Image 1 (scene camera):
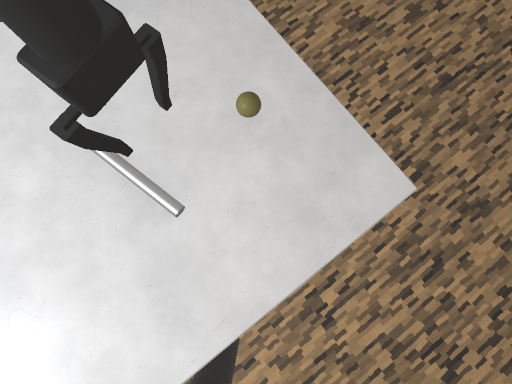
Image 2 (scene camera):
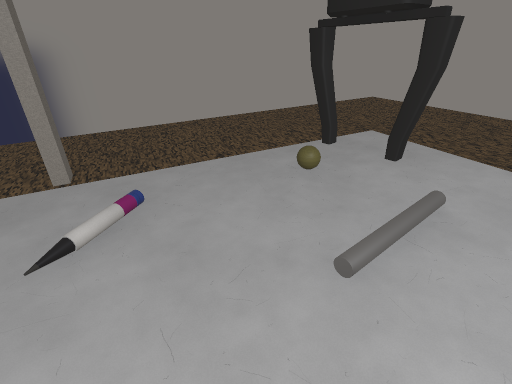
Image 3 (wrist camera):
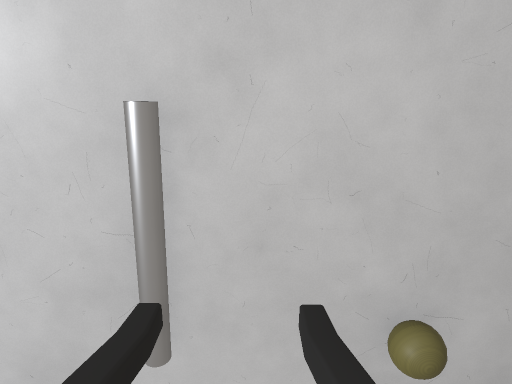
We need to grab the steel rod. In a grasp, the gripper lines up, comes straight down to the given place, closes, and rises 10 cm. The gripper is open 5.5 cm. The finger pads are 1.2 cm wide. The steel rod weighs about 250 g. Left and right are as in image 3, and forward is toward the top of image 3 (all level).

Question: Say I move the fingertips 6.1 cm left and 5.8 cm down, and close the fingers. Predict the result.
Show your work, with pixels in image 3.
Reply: Open fingertips: (84, 250) and (180, 251)
Their height above the table: 0.7 cm
Way in: clear.
The fingers overlap it by 0.9 cm from their tips.
Width at the pads: 1.6 cm
Once gripped, the pads press on it head-on.
Weight: about 250 g
Center of mass: (150, 243), 0.6 cm horizontally from the middle of where it's gripped
The pads can hold that.
Answer: It's held firmly, and lifts cleanly.

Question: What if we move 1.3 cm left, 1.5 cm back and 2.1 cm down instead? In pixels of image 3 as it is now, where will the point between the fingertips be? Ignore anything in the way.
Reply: (206, 315)

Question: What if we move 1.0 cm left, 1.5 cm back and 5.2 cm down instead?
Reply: (220, 281)

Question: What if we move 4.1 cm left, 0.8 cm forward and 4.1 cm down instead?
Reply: (157, 252)

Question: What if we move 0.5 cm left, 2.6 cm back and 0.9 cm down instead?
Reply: (222, 354)
